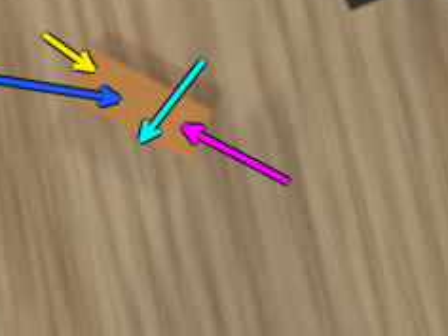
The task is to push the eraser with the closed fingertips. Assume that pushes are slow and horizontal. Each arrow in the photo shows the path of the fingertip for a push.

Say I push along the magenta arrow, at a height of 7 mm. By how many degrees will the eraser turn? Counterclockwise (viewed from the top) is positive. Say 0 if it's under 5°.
0
